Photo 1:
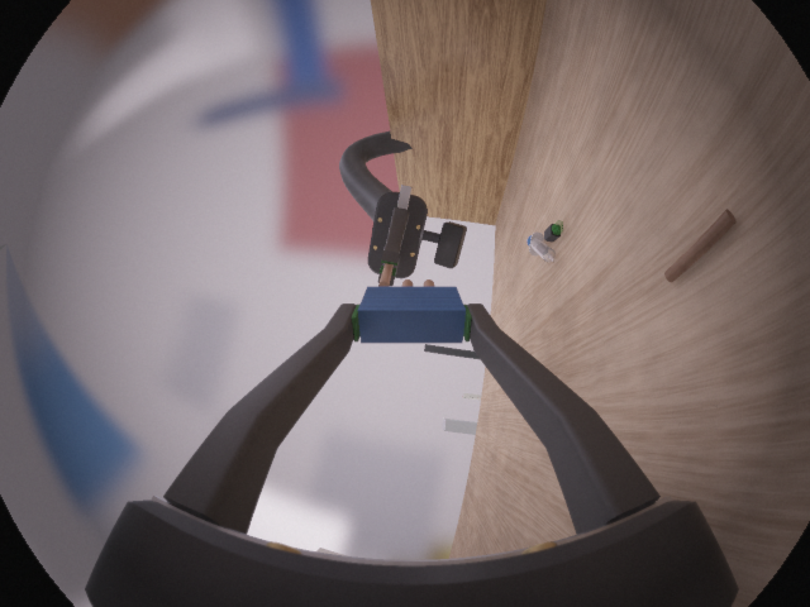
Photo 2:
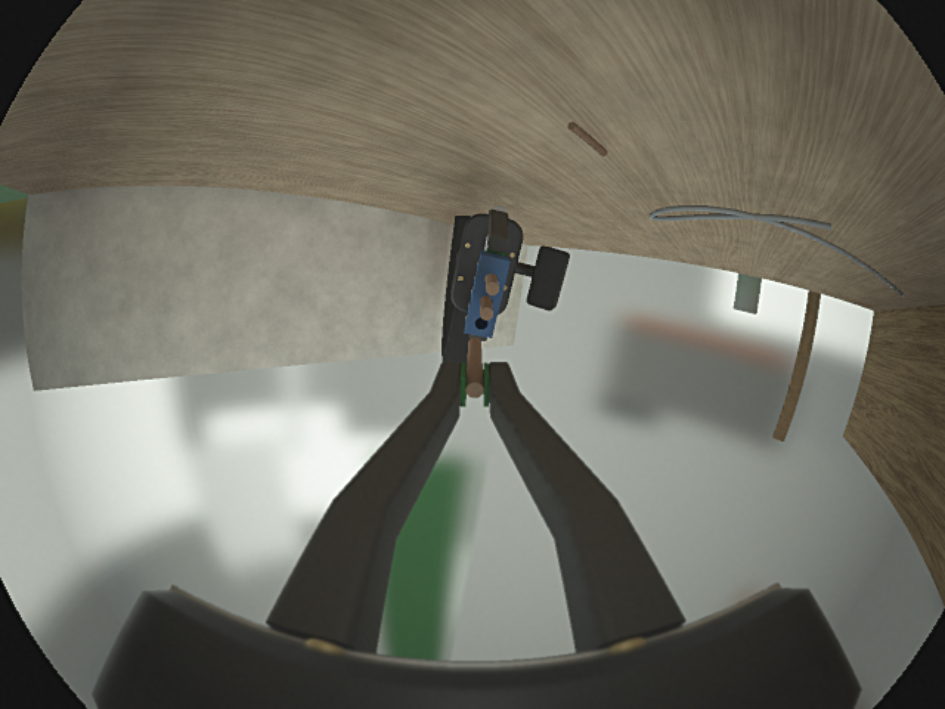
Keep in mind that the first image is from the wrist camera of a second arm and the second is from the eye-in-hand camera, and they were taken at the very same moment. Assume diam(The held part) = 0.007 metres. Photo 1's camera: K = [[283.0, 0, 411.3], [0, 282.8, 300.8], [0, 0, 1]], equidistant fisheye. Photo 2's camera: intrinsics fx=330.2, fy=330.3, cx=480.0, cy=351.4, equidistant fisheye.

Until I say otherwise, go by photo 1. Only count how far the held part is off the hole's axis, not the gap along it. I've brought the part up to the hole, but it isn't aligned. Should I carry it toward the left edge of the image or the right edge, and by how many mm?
The right edge, 1.4 mm

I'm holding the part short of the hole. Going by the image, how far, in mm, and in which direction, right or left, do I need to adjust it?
1.4 mm, right

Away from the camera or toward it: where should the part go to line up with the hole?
Toward it
